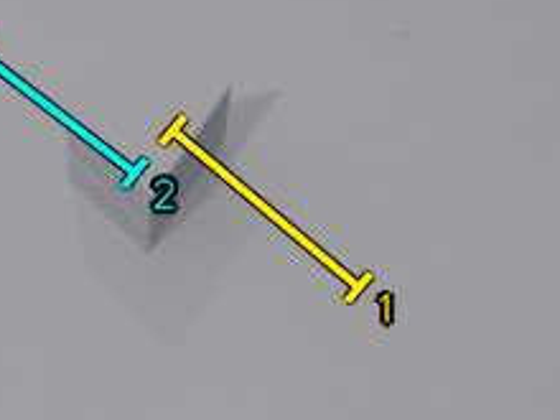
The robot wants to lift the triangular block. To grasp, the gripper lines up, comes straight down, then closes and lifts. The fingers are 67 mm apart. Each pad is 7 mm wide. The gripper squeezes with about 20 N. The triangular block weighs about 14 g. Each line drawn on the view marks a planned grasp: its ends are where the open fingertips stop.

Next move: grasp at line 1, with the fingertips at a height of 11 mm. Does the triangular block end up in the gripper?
No.
